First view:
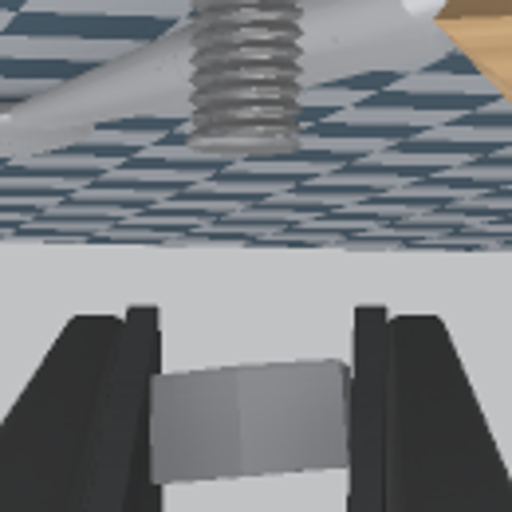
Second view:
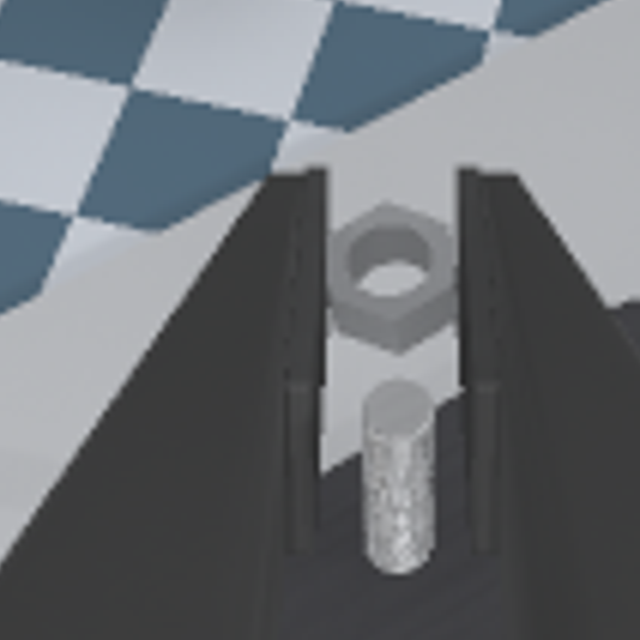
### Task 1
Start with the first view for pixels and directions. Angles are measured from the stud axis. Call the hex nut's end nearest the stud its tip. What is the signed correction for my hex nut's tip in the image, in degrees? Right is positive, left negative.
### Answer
5°
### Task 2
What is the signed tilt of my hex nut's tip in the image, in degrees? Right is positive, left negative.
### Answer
-5°
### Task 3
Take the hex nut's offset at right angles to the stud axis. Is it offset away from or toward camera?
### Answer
Away
